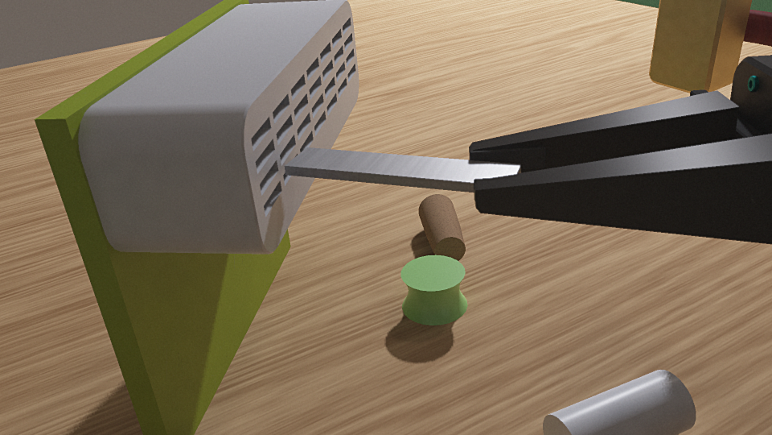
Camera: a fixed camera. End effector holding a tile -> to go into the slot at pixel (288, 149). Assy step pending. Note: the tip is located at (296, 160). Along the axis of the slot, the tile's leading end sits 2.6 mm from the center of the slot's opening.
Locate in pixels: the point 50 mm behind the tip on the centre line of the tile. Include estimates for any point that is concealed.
(437, 172)

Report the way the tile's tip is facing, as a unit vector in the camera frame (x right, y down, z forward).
[-0.94, -0.10, 0.32]

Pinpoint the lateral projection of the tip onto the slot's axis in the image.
(295, 149)

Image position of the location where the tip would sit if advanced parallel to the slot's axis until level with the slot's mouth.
(288, 160)

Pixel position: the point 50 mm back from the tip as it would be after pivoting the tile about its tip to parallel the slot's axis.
(442, 159)

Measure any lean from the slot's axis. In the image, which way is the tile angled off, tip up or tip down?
Tip up

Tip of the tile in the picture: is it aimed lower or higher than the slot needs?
higher

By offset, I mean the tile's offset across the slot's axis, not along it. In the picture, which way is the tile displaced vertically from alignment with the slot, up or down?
Down

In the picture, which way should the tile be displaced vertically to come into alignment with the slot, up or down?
Up

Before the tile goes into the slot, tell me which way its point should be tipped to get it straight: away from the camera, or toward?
Toward

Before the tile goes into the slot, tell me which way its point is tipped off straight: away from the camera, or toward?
Away
